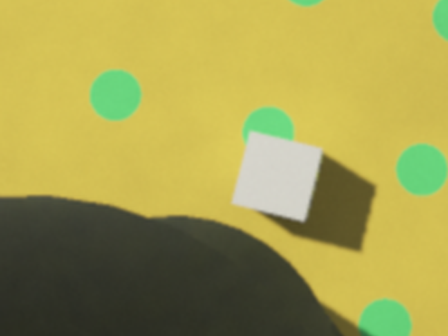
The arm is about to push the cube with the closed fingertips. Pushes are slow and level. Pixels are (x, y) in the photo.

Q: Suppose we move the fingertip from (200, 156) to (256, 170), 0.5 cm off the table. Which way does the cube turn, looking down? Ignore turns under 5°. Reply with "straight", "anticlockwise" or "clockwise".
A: straight

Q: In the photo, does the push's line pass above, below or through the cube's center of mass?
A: Through it

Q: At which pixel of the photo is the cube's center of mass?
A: (280, 176)

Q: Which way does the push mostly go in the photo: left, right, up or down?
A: right
